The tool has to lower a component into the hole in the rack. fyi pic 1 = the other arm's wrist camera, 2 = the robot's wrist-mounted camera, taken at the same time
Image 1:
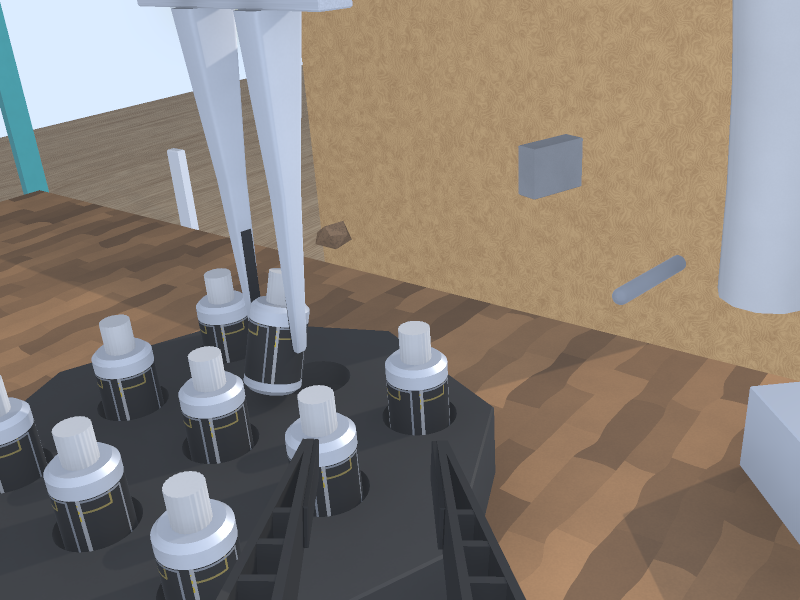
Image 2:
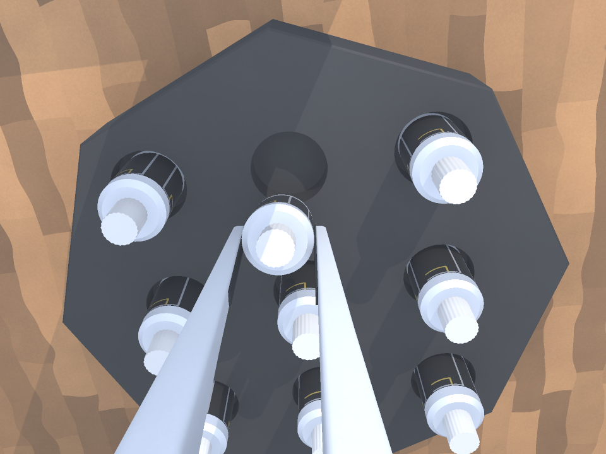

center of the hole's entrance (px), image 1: [316, 377]
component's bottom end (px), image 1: [272, 387]
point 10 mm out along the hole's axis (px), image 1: [313, 356]
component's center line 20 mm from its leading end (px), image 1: [277, 338]
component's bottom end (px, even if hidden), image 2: [282, 224]
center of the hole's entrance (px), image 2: [289, 169]
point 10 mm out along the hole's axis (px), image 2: [288, 178]
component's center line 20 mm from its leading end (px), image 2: [279, 233]
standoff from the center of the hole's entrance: 4 mm
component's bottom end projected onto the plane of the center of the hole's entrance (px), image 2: [282, 219]
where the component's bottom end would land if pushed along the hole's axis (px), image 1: [273, 396]
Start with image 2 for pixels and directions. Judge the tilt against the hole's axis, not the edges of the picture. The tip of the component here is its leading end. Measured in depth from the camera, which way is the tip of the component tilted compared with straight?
Away from the camera
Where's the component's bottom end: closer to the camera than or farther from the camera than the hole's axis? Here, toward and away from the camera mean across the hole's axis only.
farther
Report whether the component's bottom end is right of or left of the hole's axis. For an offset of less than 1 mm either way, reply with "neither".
neither
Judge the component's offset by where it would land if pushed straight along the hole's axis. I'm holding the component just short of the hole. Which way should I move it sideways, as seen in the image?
Right.
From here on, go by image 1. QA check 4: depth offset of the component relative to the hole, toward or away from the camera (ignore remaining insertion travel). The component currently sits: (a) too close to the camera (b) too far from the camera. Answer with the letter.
a
